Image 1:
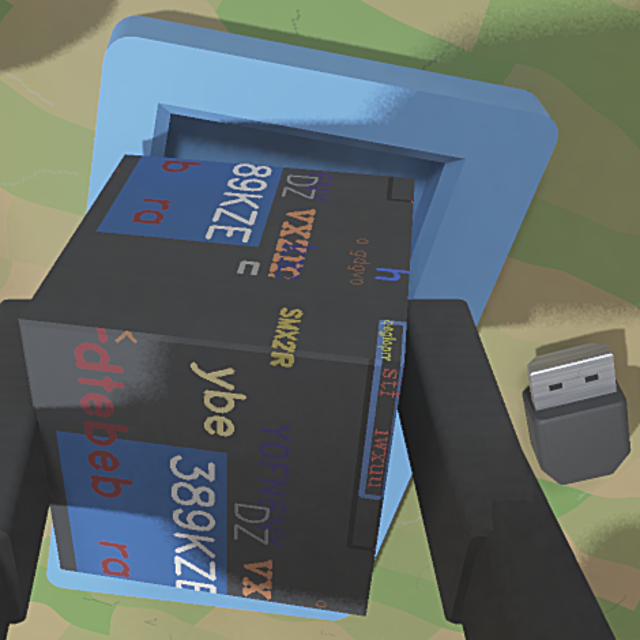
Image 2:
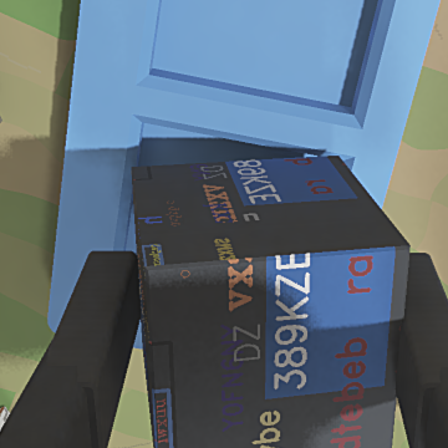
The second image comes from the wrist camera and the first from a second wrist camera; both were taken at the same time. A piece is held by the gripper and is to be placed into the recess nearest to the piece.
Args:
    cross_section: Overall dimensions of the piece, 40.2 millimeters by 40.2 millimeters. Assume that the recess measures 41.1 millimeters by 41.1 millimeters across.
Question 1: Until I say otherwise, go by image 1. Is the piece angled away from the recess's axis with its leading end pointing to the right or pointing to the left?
right

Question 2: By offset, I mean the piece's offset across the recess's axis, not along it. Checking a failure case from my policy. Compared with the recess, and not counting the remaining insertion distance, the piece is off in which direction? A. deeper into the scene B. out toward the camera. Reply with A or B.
B

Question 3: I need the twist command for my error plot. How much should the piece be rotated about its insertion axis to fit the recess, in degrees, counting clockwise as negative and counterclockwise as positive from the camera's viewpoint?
-11°

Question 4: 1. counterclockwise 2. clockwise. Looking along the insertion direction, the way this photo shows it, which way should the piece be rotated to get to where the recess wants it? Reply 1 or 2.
2
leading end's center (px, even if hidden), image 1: (263, 287)
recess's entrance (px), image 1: (279, 264)
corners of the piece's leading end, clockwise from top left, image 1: (129, 156), (411, 179), (381, 403), (144, 374)
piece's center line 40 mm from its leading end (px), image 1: (210, 471)
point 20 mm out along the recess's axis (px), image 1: (286, 339)
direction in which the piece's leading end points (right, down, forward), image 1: [0.19, -0.60, 0.78]
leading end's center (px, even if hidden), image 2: (237, 253)
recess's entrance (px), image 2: (225, 236)
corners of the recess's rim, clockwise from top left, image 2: (140, 125), (343, 164), (299, 334), (115, 303)
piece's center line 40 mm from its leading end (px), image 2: (277, 363)
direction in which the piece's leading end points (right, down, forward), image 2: [-0.21, -0.42, 0.89]
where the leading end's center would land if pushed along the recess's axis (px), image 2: (238, 238)
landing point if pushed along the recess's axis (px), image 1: (261, 262)

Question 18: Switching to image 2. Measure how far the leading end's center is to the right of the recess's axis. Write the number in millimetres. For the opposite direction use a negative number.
2.8

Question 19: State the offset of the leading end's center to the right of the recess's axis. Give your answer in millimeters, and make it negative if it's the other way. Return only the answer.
2.8
